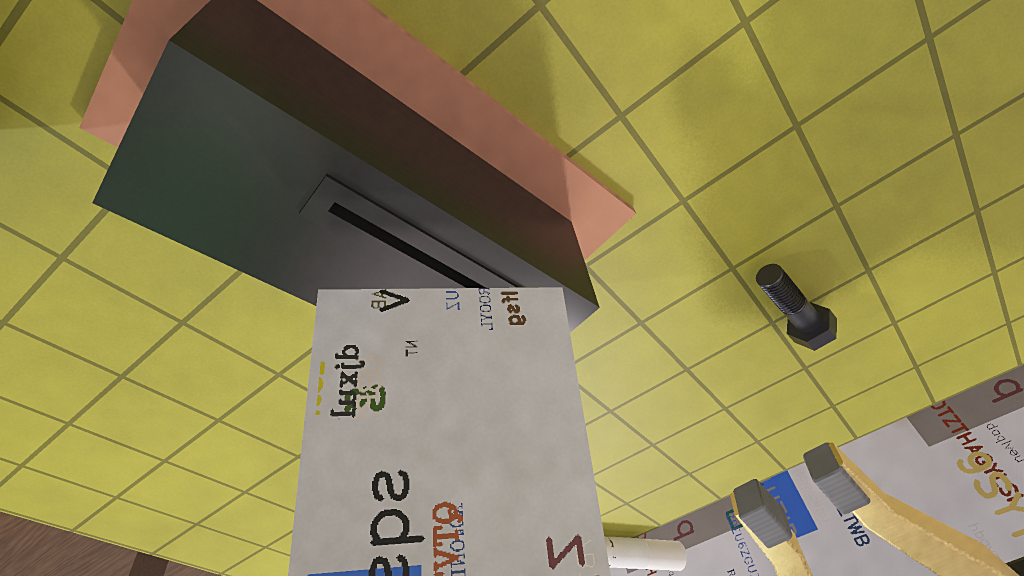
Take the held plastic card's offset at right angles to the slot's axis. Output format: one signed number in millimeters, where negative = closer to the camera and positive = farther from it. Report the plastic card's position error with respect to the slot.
-2.2
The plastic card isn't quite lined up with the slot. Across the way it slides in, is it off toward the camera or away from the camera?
toward
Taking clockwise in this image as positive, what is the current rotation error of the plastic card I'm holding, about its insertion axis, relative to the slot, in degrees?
-34.9°
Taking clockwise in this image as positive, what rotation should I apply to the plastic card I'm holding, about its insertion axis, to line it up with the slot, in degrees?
+34.9°
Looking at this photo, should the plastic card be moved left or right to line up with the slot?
It should be moved left.
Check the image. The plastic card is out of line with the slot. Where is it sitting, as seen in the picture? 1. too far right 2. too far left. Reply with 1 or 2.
1
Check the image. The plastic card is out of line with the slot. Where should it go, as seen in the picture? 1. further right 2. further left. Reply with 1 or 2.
2
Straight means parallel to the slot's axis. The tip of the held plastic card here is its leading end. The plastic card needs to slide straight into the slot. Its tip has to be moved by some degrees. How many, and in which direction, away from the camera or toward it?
16.2 degrees, away from the camera.
